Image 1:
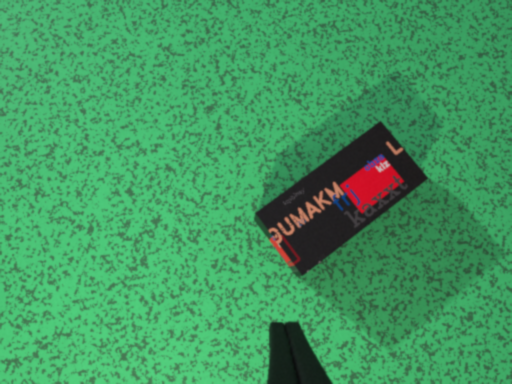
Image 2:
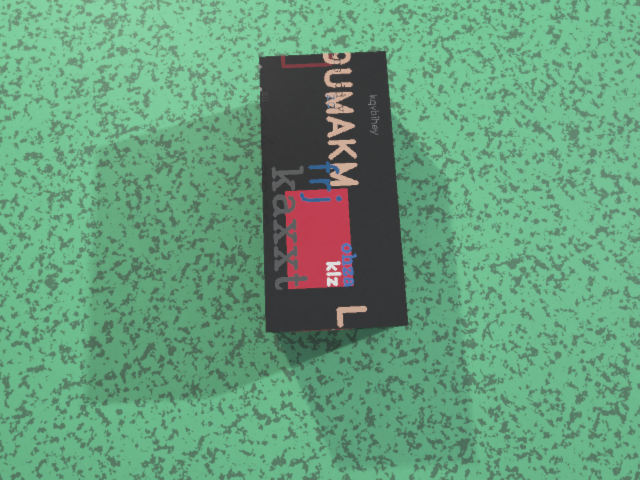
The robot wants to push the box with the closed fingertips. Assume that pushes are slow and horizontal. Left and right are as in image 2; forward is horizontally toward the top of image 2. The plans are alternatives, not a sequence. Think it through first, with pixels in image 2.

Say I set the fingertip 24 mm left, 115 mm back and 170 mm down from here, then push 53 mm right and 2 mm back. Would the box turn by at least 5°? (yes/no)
Center of mass: [328, 196]
Path: [203, 282] to [335, 287]
Looking along the push, its line passes 36 mm right of the center of mass.
Pushing on the right turns it counterclockwise.
Answer: yes

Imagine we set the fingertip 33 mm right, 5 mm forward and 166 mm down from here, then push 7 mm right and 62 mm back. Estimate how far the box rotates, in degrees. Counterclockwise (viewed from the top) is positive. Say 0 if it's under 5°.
Center of mass: [328, 196]
Path: [343, 6] to [362, 139]
Looking along the push, its line passes 17 mm left of the center of mass.
Pushing on the left turns it clockwise.
Answer: -10
